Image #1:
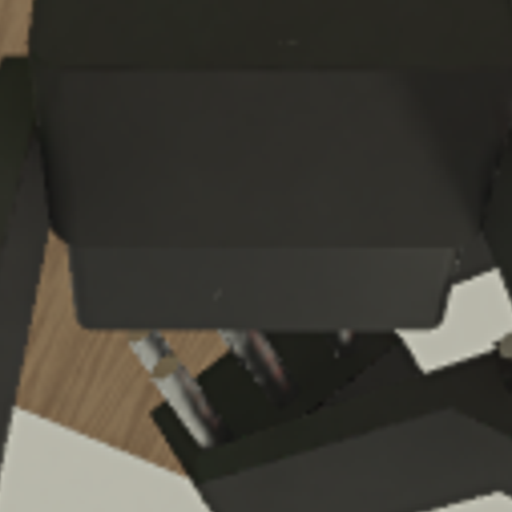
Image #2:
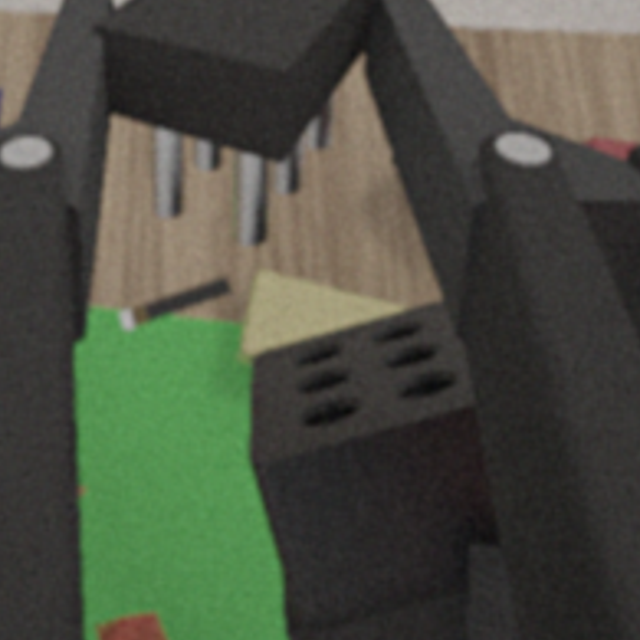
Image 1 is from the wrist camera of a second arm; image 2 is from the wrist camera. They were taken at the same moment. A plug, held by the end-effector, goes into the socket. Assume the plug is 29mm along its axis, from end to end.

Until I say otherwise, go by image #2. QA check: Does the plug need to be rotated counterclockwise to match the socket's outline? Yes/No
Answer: Yes
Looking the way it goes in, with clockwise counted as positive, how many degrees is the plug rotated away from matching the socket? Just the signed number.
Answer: +28
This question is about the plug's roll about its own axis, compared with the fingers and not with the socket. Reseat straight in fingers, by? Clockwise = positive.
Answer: -28°
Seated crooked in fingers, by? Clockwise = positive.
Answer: +28°
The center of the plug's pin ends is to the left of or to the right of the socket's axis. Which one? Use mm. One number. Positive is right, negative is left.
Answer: -8
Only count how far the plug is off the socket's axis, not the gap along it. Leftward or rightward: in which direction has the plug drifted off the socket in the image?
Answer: Leftward
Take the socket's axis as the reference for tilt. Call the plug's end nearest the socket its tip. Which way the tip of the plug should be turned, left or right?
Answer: It should be turned to the right.
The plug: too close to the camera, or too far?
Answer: Too far
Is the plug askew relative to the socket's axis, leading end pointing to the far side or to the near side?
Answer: far side
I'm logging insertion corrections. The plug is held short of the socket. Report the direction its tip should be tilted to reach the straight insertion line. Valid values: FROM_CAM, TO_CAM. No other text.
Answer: TO_CAM
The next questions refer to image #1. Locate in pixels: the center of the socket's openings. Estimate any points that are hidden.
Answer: [255, 221]
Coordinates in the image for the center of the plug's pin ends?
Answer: [217, 298]
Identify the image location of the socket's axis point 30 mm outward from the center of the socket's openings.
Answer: [247, 350]
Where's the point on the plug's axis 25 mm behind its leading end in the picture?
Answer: [294, 413]
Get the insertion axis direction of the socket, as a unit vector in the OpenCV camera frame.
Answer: [0.00, -0.72, -0.69]
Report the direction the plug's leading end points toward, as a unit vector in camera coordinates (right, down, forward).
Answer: [-0.49, -0.79, -0.37]
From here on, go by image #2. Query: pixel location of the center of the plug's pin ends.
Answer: [246, 172]
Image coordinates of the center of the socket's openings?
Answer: [366, 368]
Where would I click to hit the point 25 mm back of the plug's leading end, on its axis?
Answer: [249, 13]
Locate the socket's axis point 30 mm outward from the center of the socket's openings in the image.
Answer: [297, 148]
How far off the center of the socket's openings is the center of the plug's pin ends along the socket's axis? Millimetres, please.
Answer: 28 mm
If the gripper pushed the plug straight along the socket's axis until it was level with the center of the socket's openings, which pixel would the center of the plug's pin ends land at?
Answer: [308, 374]
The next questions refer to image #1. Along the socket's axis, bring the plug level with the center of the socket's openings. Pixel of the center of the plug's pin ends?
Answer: [220, 173]
